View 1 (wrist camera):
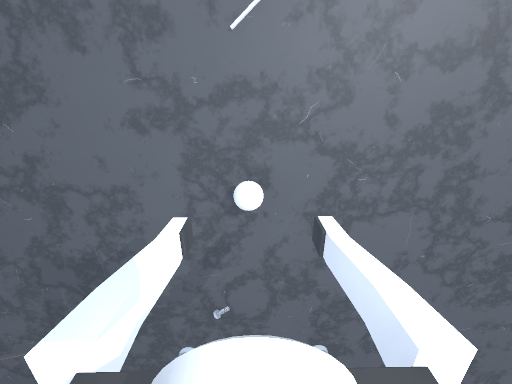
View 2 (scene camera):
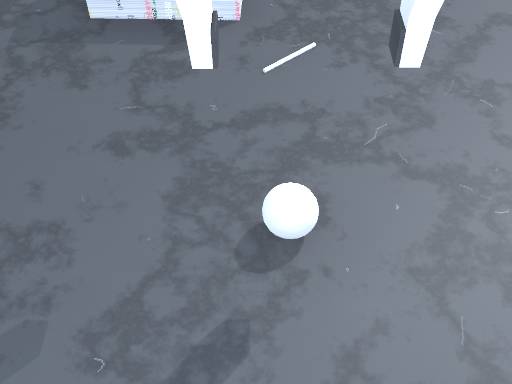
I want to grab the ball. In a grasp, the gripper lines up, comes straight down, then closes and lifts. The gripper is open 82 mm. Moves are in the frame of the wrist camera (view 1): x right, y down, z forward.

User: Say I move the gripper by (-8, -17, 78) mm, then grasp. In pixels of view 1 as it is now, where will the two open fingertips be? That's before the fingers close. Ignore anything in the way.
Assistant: (205, 200) and (285, 199)

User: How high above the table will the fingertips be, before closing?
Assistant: 31 mm

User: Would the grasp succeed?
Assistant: No

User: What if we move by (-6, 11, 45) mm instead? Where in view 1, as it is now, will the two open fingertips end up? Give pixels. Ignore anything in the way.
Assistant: (199, 233) and (293, 232)

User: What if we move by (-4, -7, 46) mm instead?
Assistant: (202, 213) and (296, 212)

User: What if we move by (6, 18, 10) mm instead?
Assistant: (204, 251) and (317, 250)

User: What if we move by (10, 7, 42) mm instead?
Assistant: (217, 229) and (312, 228)
